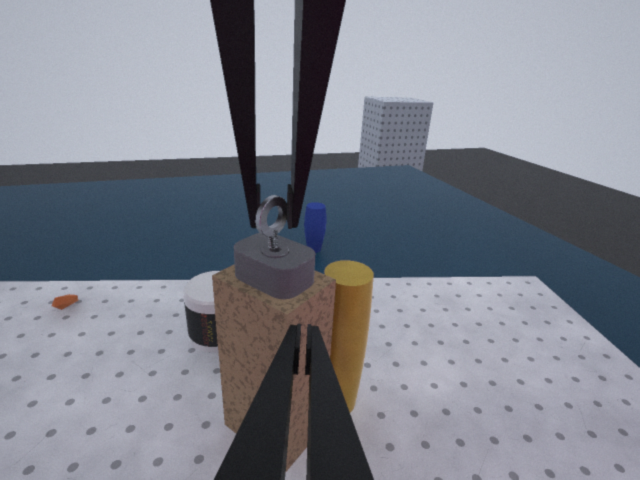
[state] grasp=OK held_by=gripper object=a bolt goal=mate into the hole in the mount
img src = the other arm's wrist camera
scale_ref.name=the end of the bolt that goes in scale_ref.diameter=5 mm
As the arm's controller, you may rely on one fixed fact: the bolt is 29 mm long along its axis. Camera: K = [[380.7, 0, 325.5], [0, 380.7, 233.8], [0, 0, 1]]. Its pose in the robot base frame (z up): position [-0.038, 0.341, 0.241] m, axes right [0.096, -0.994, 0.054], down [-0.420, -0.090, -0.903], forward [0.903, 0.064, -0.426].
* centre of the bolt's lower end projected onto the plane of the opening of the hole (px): x=273, y=248
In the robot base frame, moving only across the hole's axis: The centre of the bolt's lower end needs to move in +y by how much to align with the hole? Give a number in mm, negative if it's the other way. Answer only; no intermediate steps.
-1.4
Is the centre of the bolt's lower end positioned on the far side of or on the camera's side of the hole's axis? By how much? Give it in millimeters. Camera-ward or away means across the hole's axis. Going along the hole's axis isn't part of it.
1.3 mm to the far side
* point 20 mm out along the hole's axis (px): x=275, y=215
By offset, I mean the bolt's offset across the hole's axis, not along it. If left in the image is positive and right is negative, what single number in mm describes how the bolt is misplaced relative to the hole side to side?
+1.2 mm
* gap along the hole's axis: 1.0 mm
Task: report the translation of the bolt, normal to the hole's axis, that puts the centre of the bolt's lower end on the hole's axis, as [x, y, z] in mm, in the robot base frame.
[-1.0, -1.4, 0.0]
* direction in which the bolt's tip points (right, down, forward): [-0.05, 0.89, 0.45]
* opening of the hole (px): x=275, y=249
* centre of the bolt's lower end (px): x=273, y=246
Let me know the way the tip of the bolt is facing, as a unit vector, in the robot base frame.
[0.03, 0.00, -1.00]
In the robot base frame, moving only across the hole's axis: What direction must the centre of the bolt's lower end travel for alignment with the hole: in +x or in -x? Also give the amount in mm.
1.0 mm -x
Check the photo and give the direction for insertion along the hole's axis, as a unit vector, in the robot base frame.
[0.00, 0.00, -1.00]
